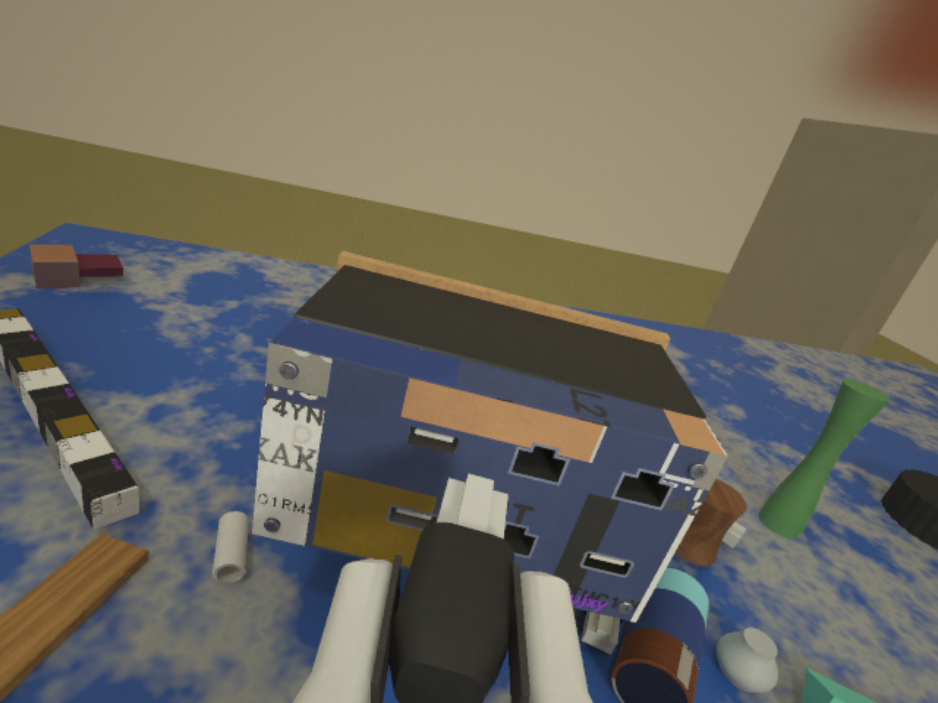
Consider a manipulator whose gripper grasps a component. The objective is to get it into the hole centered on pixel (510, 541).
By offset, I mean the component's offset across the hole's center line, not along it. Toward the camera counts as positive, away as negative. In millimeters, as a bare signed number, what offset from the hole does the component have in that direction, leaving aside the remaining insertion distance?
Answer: 38.3
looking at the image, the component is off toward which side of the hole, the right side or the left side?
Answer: the left side
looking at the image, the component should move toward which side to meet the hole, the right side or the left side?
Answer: the right side
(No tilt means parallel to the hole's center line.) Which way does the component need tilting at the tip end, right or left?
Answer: Left
